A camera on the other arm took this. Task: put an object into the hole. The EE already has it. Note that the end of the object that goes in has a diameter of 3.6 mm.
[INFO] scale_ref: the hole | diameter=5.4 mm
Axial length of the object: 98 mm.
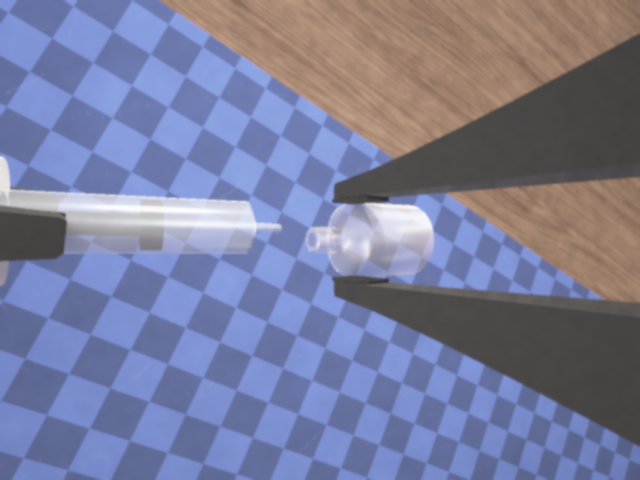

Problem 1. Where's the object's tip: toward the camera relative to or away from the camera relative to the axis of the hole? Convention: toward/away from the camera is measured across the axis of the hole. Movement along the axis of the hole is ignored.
Away

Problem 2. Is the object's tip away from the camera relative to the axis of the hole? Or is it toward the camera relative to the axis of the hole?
Away

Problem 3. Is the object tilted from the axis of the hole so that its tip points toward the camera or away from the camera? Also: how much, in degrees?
Toward, 8.7 degrees

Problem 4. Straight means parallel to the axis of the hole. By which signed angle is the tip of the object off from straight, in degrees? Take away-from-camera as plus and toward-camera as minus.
-8.7°
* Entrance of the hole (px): (311, 240)
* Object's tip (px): (279, 228)
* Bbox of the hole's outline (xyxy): [307, 232, 315, 247]
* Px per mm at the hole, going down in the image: 2.8
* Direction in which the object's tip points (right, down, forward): [0.90, 0.01, 0.43]
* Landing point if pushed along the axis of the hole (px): (306, 228)
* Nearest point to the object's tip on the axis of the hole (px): (284, 240)
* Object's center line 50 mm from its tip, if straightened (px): (130, 226)
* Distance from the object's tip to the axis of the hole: 5.5 mm
